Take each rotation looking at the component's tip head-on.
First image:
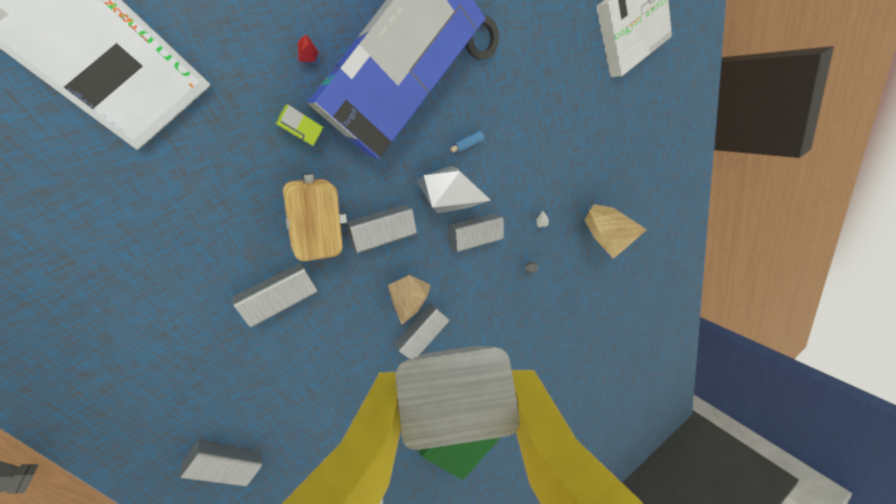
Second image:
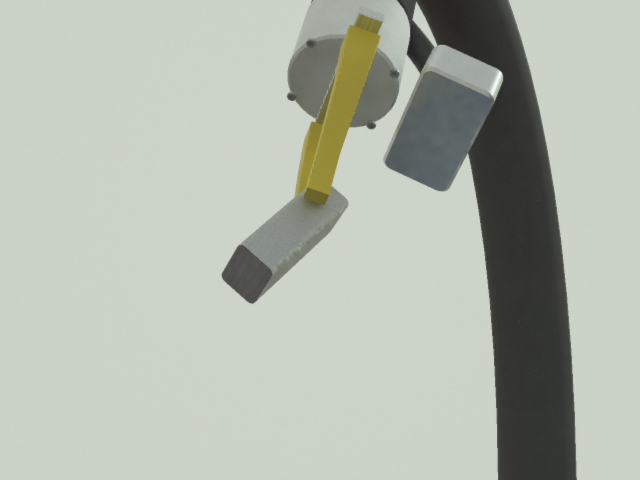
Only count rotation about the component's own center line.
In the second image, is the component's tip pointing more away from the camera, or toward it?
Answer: Toward

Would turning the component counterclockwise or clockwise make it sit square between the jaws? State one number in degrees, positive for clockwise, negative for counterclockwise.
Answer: -7
